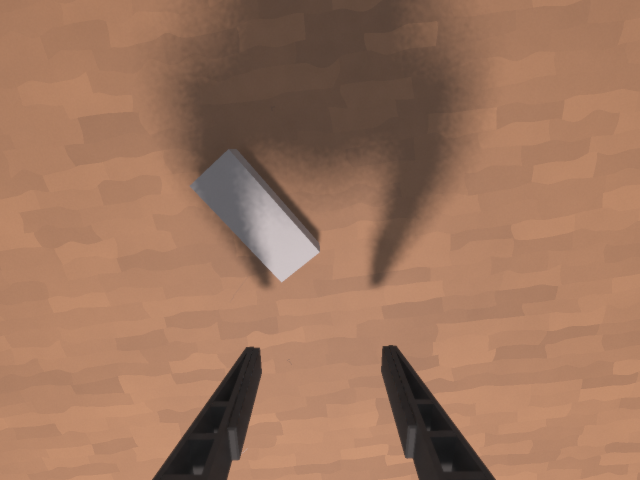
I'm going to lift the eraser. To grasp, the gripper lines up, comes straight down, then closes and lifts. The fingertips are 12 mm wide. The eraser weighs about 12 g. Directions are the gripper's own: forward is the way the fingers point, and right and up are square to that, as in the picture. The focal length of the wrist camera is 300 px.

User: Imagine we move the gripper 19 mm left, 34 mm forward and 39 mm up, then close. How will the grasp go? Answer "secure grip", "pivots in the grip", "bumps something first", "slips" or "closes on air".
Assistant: secure grip

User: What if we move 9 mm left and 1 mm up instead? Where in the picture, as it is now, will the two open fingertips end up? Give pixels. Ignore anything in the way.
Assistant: [237, 358] and [357, 357]

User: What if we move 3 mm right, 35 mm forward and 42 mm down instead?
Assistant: [285, 382] and [370, 381]
